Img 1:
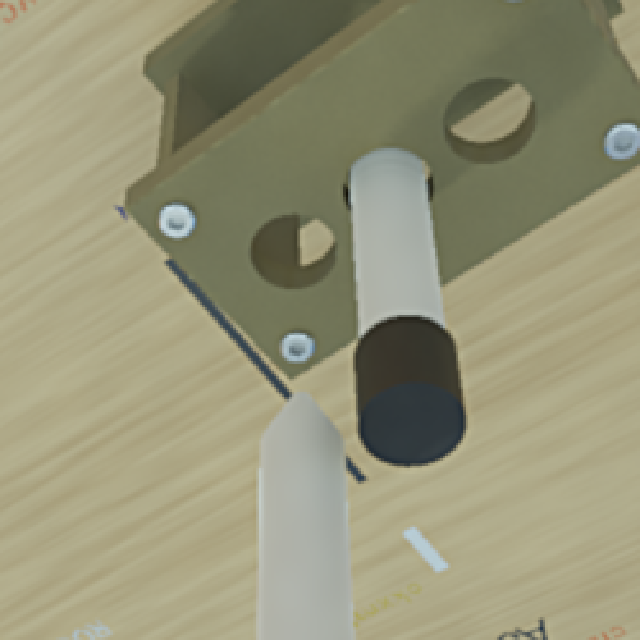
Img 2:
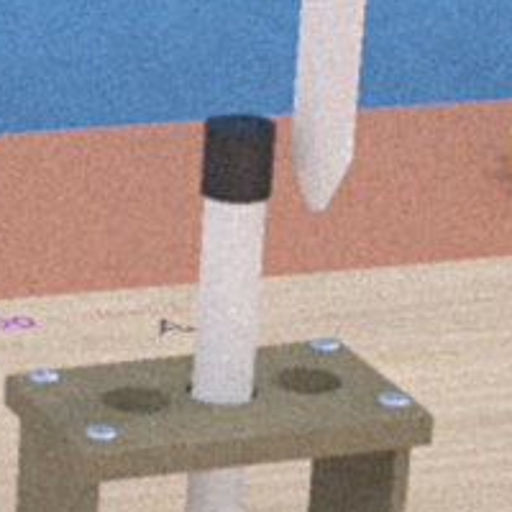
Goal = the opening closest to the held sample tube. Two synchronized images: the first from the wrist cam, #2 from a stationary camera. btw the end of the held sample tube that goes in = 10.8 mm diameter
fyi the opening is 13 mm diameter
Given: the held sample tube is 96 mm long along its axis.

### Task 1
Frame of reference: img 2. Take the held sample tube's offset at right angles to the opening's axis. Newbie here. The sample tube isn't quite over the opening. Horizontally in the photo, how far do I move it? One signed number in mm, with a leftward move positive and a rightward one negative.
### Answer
-1 mm
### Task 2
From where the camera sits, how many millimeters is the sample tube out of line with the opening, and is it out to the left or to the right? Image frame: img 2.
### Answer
1 mm, to the left
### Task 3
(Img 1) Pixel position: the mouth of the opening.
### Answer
(293, 252)
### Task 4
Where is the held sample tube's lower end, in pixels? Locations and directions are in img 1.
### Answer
(301, 399)
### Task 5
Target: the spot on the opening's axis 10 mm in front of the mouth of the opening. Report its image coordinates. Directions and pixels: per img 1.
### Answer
(294, 291)
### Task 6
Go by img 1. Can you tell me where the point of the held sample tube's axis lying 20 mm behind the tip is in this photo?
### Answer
(303, 502)
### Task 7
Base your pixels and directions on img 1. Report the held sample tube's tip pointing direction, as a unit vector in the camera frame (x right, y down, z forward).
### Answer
[-0.01, -0.71, 0.71]
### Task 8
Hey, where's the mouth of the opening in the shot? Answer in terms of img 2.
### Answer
(307, 380)
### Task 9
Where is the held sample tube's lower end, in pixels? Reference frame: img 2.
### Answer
(316, 208)
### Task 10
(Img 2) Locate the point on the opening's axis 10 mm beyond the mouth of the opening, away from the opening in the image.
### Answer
(311, 332)
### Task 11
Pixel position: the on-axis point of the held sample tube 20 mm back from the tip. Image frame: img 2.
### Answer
(324, 105)
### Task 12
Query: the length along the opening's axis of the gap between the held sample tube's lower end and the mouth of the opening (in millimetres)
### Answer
35 mm
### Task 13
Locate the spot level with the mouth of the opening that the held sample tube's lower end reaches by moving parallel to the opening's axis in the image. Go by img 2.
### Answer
(303, 380)
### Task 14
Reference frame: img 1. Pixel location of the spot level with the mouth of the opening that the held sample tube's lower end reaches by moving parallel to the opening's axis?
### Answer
(298, 252)
